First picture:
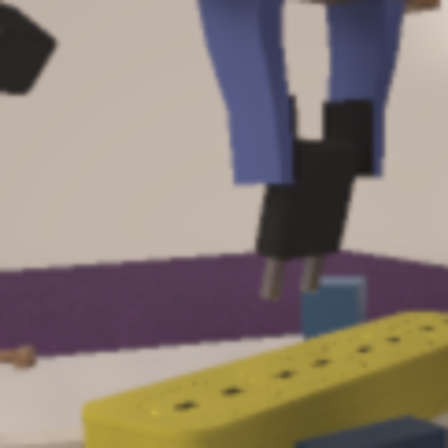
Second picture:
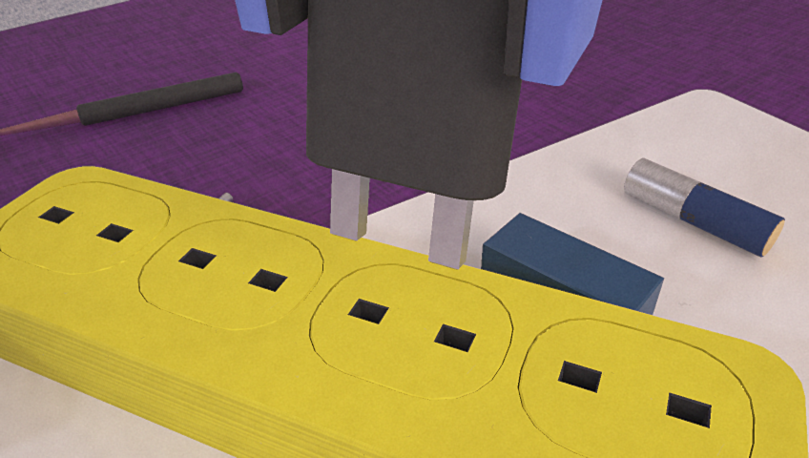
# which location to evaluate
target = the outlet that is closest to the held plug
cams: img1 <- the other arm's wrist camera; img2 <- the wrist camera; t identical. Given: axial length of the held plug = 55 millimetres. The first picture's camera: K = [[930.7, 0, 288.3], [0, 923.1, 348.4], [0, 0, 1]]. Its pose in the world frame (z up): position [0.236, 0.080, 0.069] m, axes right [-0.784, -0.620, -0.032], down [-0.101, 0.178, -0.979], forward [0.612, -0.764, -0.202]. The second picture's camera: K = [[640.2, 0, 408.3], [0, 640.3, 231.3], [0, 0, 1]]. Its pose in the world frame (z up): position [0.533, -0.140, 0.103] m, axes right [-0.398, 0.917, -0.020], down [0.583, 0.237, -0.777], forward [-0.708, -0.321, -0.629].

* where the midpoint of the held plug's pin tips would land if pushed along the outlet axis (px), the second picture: (399, 340)
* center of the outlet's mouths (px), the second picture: (410, 324)
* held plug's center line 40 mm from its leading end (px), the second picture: (412, 44)

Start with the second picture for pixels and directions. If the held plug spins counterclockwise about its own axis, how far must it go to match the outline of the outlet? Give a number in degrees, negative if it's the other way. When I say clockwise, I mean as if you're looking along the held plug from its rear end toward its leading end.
2

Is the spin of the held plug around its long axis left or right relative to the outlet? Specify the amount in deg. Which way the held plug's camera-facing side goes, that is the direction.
left, 2°

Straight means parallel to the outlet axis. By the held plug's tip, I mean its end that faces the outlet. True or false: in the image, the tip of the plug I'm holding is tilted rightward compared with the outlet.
False
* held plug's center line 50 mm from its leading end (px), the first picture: (316, 158)
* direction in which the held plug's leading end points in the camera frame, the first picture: [-0.18, 0.92, 0.35]
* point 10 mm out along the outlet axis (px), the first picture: (303, 342)
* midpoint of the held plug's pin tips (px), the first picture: (290, 294)
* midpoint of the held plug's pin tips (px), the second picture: (396, 249)

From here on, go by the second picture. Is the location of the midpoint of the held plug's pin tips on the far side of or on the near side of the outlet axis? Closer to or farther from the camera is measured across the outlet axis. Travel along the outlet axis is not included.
near side

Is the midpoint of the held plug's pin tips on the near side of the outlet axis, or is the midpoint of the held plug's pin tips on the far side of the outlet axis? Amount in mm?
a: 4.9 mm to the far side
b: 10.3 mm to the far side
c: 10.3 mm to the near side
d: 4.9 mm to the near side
d

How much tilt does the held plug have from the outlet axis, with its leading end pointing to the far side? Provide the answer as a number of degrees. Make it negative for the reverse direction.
-14
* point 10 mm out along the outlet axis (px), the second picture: (410, 293)

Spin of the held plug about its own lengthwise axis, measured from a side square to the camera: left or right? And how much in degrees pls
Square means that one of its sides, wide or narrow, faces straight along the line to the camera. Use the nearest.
left, 24°
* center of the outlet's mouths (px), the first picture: (303, 368)
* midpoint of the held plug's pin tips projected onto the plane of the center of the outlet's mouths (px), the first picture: (292, 366)

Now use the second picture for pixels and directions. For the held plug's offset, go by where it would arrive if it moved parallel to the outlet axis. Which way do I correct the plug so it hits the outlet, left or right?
right

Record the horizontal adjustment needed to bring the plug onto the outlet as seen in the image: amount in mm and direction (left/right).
2.6 mm right
